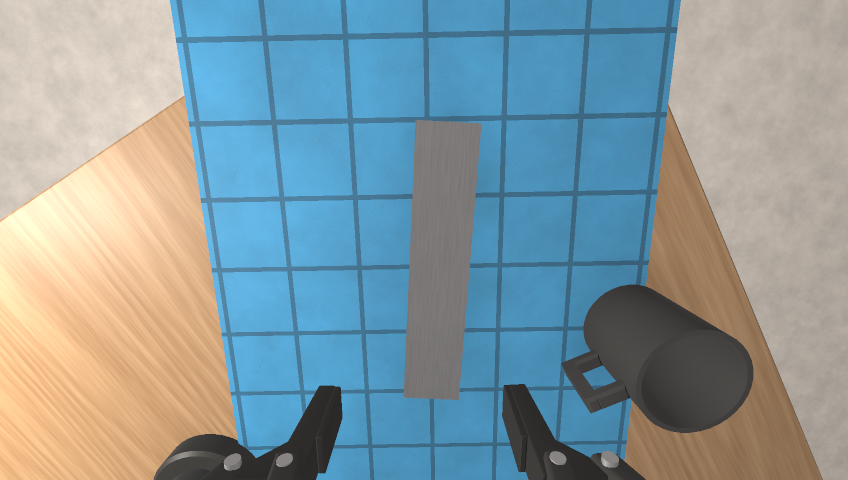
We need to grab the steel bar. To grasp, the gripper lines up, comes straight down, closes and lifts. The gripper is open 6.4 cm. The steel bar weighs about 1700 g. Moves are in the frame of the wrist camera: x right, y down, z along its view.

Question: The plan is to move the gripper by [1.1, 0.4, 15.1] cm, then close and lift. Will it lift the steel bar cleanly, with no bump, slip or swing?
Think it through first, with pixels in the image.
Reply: Open fingertips: [397, 325] and [476, 324]
Their height above the table: 0.7 cm
Way in: clear.
The fingers overlap it by 1.6 cm from their tips.
Width at the pads: 4.4 cm
Once gripped, the pads press on it head-on.
Weight: about 1700 g
Center of mass: [438, 267], 5.0 cm horizontally from the middle of where it's gripped
That's more twist than the pads can resist.
Answer: No

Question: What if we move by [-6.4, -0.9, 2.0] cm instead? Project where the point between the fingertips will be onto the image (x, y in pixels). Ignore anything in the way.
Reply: [281, 361]

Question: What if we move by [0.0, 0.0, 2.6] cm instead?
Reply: [422, 376]

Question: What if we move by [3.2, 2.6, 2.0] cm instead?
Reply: [493, 439]
